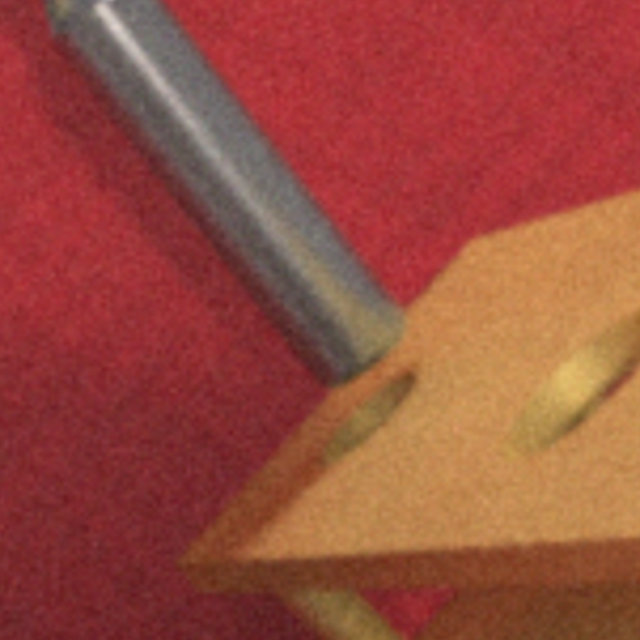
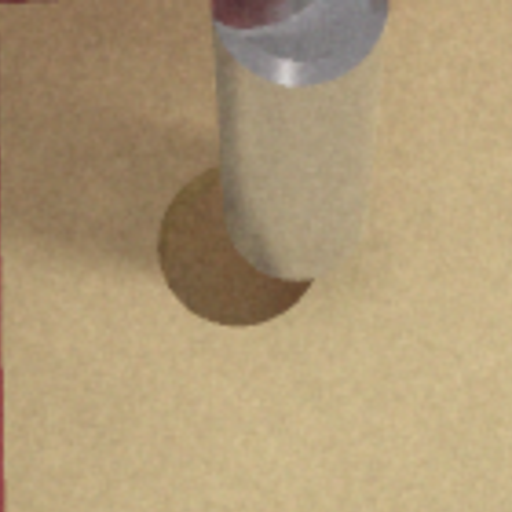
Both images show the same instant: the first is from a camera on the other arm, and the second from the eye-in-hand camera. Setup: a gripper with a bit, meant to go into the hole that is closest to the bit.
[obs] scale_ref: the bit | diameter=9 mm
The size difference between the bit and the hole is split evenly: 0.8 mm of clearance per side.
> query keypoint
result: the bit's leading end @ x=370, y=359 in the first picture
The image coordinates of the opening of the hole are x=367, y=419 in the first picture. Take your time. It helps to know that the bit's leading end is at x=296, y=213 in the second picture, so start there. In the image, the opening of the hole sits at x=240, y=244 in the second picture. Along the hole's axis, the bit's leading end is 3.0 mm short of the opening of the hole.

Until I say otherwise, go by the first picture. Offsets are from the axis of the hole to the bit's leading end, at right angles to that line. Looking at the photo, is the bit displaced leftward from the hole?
No
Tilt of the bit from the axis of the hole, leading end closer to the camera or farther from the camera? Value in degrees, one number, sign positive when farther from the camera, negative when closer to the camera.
-1
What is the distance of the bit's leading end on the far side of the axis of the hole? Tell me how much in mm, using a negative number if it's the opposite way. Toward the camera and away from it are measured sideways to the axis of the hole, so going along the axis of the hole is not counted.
2.0
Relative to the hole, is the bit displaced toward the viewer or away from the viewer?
Away from the viewer
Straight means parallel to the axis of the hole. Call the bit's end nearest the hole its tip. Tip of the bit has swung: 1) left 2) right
1
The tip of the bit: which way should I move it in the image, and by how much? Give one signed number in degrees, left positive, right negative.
-5°
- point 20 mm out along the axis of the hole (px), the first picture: x=194, y=236
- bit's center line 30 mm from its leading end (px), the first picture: x=136, y=57
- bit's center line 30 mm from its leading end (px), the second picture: x=299, y=34
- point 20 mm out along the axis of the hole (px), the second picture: x=201, y=137
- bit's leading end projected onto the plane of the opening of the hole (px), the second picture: x=300, y=227
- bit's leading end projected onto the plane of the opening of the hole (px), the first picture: x=394, y=385
